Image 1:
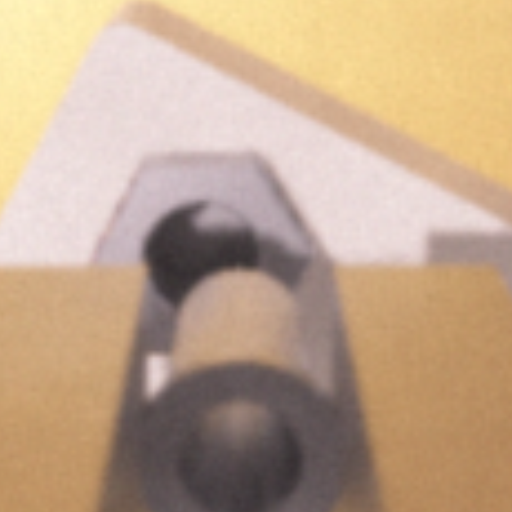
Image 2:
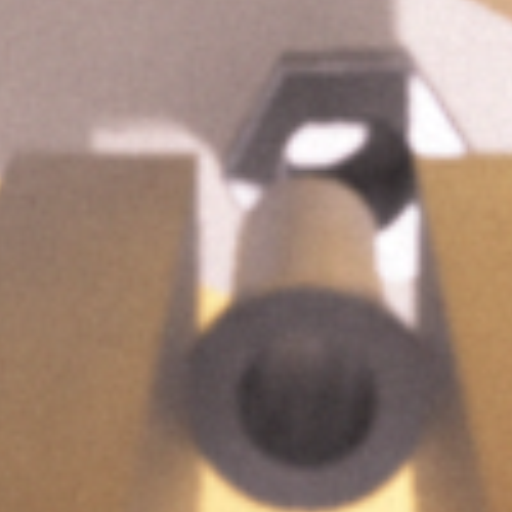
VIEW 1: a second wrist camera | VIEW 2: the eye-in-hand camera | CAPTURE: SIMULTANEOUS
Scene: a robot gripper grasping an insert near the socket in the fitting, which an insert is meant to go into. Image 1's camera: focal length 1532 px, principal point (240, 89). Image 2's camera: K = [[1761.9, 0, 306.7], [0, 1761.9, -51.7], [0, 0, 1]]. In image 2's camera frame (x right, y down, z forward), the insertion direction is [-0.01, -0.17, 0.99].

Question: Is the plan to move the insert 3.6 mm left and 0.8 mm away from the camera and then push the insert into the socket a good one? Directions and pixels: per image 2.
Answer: Not yet. That move goes the wrong way. Move the insert 3.6 mm right and 0.8 mm away from the camera. Then slide it straight in.
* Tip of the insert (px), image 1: (240, 330)
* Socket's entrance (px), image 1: (202, 261)
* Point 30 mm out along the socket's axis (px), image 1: (189, 374)
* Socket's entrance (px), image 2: (350, 176)
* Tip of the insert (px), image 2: (307, 246)
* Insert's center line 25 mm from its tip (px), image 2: (307, 393)
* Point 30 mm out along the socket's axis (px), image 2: (366, 314)
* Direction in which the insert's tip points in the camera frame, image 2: [0.00, -0.17, 0.99]
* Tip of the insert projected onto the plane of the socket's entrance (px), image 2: (305, 169)
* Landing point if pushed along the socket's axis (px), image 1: (242, 267)
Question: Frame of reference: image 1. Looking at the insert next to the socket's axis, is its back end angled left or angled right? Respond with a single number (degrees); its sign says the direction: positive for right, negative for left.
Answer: 1
